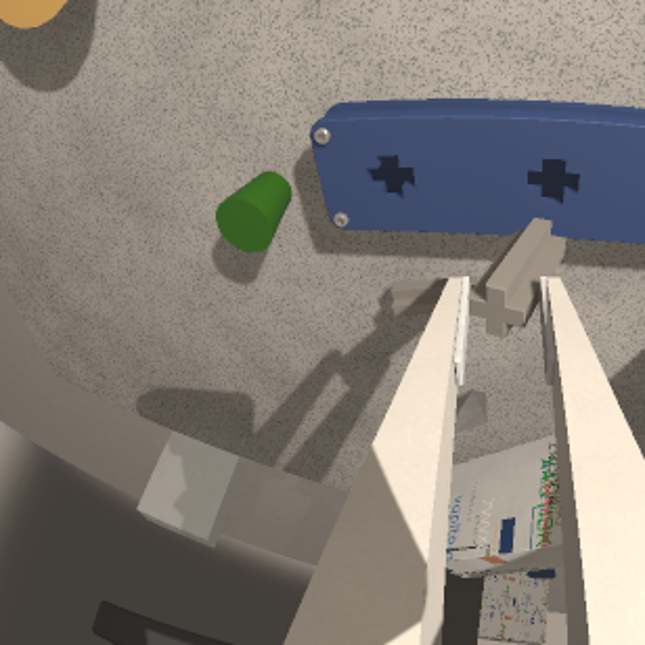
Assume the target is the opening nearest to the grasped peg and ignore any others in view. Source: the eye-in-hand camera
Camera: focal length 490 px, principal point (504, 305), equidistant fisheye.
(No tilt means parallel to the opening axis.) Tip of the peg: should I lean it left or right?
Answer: Left.

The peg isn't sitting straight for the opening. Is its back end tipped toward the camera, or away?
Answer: Toward

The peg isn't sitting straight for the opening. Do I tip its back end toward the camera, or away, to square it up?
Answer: Away

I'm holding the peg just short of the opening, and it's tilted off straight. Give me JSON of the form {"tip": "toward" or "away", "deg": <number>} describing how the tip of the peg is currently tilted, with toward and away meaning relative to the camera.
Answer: {"tip": "away", "deg": 8}

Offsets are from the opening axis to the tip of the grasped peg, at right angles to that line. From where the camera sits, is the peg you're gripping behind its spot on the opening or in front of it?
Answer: Behind

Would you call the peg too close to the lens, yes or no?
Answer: No

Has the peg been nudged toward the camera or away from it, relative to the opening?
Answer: Away from it

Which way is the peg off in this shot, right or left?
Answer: It's off to the left.

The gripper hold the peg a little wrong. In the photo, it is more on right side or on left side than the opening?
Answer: Left side

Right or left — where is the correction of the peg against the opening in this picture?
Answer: Right
